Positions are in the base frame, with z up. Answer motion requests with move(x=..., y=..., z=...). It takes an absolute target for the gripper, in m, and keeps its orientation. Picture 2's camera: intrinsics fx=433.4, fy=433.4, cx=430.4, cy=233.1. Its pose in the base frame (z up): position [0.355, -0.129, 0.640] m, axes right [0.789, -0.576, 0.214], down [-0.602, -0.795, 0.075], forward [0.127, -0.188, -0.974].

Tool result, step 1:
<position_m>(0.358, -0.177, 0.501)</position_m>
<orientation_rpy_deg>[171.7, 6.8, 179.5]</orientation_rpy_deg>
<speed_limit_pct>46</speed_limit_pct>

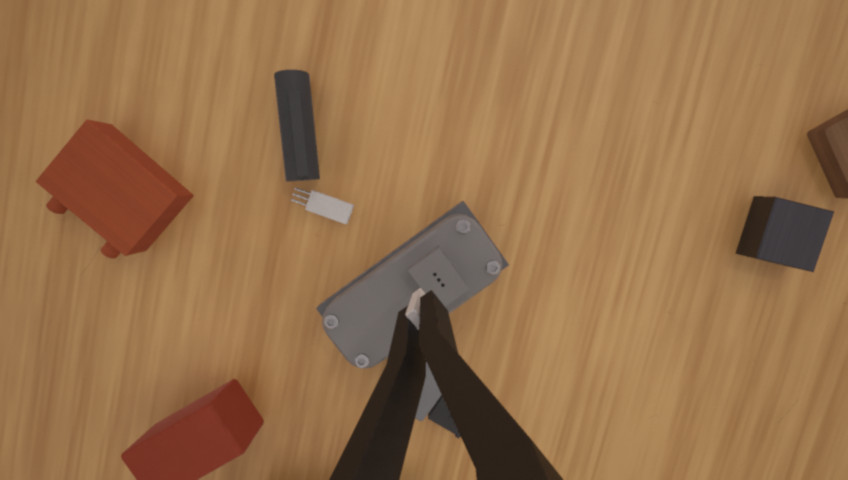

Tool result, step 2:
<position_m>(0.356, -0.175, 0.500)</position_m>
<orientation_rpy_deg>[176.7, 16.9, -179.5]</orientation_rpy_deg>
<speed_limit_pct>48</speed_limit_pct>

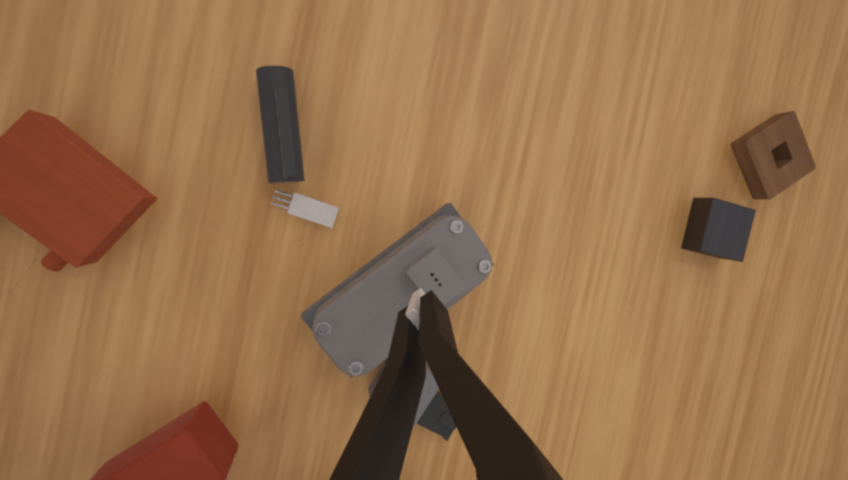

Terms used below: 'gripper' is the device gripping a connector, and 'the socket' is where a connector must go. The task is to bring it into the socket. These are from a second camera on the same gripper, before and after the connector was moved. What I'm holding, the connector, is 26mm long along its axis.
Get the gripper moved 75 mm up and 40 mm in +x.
move(x=0.396, y=-0.175, z=0.575)
